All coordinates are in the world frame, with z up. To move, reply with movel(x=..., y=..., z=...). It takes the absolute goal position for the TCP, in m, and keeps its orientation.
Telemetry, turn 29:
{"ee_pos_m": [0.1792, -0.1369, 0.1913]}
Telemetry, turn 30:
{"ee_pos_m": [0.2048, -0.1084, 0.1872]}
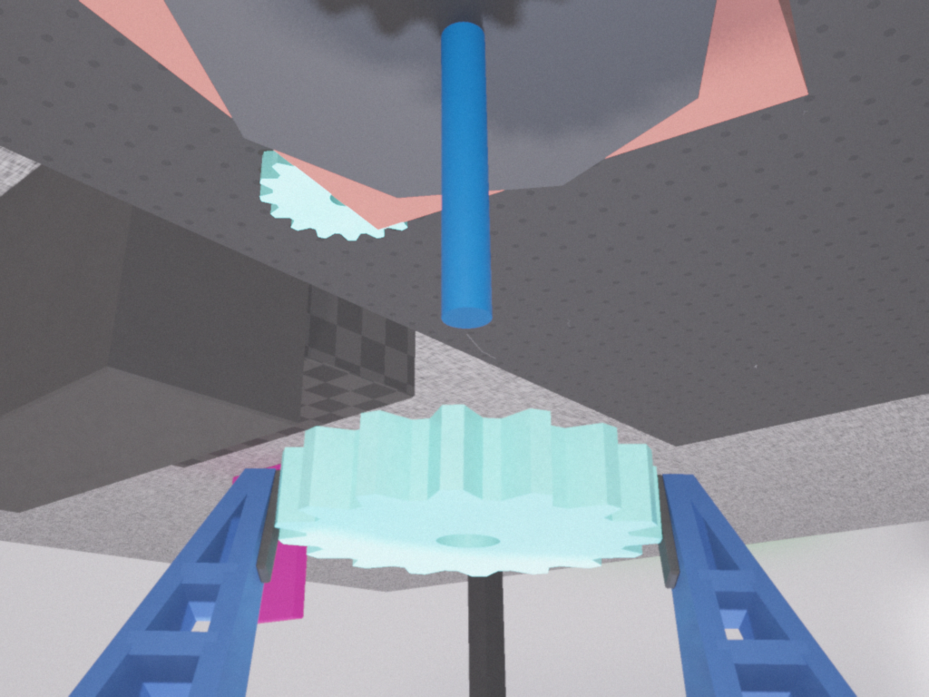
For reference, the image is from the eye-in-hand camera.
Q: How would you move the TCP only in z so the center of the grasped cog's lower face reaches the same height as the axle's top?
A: movel(x=0.2048, y=-0.1084, z=0.1597)
